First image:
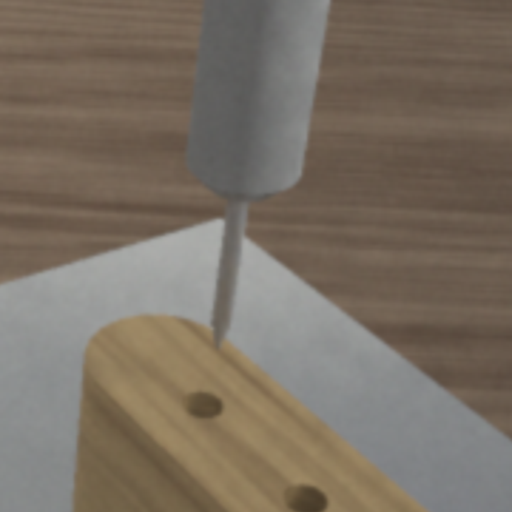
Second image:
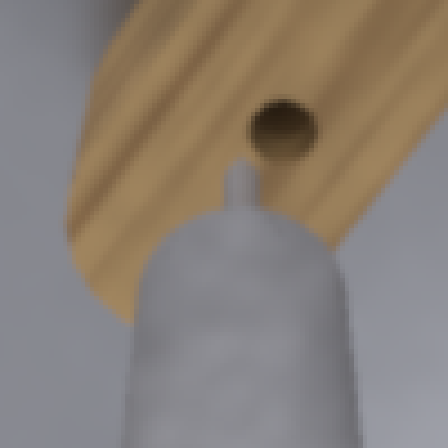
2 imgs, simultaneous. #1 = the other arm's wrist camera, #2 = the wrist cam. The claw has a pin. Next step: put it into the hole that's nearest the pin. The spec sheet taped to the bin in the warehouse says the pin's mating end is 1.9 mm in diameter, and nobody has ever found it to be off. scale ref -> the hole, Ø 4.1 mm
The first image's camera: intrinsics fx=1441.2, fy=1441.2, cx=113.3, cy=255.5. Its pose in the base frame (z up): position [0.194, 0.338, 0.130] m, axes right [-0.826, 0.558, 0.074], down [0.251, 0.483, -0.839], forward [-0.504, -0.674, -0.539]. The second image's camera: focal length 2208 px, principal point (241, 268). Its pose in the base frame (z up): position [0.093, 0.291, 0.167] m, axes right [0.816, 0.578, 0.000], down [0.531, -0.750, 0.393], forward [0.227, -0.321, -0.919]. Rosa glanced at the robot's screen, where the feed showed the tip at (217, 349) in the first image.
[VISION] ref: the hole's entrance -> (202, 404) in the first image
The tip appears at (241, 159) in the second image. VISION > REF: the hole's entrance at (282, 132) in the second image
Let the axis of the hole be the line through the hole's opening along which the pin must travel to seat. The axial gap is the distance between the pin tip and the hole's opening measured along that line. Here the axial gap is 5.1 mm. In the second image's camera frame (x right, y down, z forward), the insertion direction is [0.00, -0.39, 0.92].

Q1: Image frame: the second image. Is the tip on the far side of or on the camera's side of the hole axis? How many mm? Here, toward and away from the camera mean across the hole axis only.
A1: 0.2 mm to the camera's side
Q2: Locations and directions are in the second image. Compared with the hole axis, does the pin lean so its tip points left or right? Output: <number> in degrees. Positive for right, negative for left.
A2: 0
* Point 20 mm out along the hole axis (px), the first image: (227, 228)
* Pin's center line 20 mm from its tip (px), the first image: (243, 167)
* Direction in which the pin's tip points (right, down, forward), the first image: [-0.07, 0.84, 0.54]
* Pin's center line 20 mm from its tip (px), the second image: (241, 302)
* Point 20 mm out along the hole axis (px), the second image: (289, 264)
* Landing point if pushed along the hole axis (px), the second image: (241, 130)
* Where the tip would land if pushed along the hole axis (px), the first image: (211, 391)
